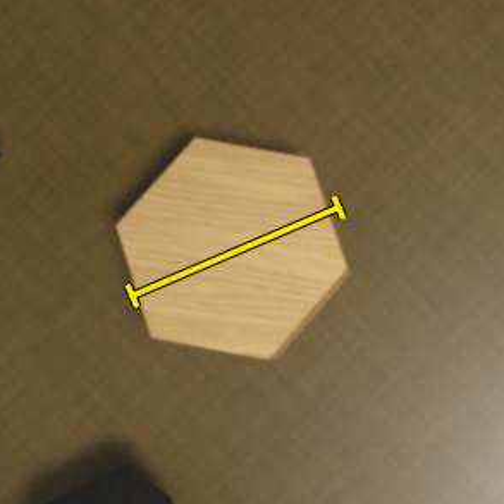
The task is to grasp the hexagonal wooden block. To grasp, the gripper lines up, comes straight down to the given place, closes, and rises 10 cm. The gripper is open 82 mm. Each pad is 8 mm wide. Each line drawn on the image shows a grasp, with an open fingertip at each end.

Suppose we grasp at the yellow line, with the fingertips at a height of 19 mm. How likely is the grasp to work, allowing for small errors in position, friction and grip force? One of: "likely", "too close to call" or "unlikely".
likely
